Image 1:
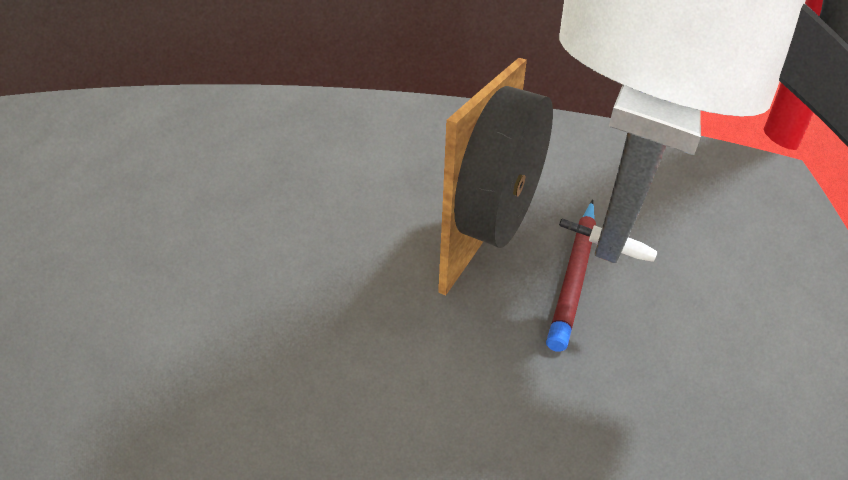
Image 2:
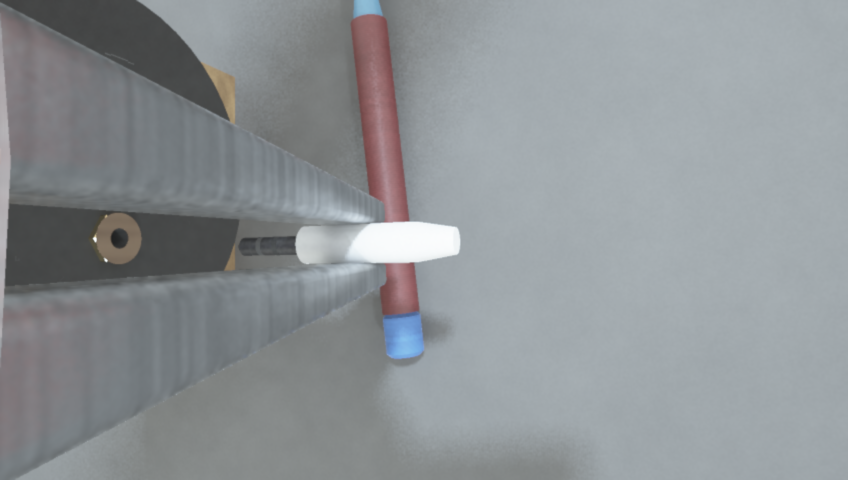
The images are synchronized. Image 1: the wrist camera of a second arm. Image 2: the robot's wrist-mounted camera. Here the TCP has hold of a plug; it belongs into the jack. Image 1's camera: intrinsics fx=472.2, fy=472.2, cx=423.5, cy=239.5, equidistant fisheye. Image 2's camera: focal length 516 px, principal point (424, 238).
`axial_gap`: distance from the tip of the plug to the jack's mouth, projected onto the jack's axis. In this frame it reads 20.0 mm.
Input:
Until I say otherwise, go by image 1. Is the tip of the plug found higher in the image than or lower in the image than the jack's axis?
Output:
Lower
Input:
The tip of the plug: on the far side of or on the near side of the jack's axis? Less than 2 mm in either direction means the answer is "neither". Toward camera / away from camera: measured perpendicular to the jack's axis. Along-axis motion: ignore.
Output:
Far side
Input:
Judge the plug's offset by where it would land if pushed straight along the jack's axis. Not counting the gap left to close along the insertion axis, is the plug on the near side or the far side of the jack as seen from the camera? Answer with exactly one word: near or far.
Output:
far
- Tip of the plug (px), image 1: (560, 221)
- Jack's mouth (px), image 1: (521, 185)
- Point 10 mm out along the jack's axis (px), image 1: (543, 193)
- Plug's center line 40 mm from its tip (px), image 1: (649, 254)
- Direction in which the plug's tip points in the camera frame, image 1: [-0.88, -0.33, 0.34]
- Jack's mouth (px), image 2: (119, 238)
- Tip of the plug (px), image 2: (242, 246)
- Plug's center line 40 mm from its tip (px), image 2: (441, 241)
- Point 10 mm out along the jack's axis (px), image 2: (161, 237)
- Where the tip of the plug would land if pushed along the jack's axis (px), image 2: (161, 247)
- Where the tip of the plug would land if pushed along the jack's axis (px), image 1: (516, 206)
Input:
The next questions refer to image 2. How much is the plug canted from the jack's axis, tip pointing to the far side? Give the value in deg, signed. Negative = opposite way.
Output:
0
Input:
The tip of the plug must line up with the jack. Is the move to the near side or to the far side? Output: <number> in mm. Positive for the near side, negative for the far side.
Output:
9.8
